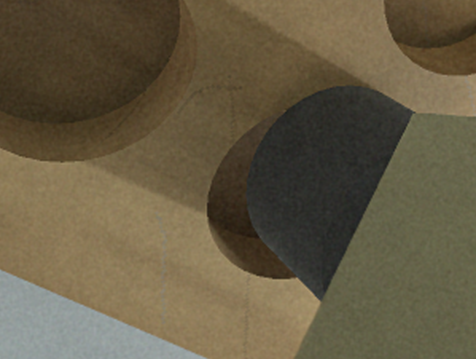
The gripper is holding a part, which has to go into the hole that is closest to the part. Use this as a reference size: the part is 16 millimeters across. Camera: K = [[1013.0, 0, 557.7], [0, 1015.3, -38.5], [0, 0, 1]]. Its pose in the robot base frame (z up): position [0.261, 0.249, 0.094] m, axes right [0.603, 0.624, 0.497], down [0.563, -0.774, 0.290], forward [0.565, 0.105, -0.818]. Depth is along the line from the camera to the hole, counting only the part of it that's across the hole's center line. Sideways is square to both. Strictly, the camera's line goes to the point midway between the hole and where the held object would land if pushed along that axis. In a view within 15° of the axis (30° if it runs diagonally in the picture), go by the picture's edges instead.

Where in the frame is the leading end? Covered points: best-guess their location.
(334, 173)
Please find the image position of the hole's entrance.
(307, 192)
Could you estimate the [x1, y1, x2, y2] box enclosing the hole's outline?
[207, 102, 398, 278]
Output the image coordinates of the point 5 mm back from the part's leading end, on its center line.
(359, 193)
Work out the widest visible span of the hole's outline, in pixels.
204
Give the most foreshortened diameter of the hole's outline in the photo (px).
161
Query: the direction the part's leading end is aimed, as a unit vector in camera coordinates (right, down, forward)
[-0.59, -0.16, 0.79]
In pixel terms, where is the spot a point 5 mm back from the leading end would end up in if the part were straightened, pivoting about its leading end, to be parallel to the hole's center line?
(353, 201)
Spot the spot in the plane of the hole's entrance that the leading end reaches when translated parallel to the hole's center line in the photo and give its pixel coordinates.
(328, 165)
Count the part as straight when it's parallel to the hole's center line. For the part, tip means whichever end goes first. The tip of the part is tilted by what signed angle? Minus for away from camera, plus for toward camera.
-3°
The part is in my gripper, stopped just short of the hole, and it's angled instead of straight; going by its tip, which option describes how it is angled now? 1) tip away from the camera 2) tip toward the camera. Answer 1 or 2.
1
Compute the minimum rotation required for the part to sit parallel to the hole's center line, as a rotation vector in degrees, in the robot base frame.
[9, 0, 0]
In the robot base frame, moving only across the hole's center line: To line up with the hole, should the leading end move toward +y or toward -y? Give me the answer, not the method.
-y
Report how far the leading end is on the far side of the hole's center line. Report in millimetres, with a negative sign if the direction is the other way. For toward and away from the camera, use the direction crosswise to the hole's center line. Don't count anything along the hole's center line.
-1.1
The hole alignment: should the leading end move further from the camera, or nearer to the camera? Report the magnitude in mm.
1.1 mm further
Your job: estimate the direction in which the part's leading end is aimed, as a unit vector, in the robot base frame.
[-0.01, -0.16, -0.99]
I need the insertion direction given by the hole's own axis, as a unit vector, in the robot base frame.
[0.00, 0.00, -1.00]
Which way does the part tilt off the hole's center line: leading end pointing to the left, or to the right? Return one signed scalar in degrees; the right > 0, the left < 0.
-9
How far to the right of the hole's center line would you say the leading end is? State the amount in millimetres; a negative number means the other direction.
2.8
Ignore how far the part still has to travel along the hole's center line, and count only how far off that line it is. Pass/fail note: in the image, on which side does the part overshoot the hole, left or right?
Right
